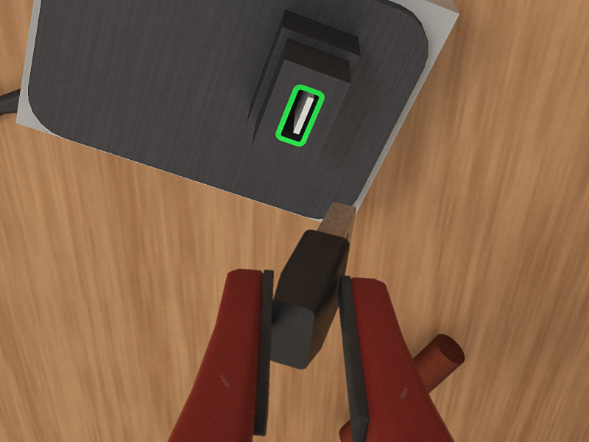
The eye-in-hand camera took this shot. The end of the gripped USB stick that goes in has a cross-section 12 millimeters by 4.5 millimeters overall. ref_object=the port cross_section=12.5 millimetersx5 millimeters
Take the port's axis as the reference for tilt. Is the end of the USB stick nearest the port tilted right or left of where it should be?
right

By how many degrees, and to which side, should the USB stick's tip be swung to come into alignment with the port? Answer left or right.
15 degrees, left

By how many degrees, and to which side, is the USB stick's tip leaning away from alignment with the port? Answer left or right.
15 degrees, right

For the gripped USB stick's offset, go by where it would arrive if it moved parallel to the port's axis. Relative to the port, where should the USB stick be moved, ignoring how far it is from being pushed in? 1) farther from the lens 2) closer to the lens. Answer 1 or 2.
2

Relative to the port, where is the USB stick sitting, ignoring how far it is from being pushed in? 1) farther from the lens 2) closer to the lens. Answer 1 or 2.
1

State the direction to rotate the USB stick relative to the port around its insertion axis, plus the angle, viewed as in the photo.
clockwise, 15°

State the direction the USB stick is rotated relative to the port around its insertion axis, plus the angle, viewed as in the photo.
counterclockwise, 15°

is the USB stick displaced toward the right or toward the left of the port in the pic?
toward the right

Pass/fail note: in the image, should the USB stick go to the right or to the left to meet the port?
To the left

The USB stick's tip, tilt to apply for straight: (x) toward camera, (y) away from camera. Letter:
x

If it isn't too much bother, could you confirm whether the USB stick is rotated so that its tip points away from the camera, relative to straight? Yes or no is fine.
Yes

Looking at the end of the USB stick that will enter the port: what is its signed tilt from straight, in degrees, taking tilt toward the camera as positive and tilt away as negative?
-5°
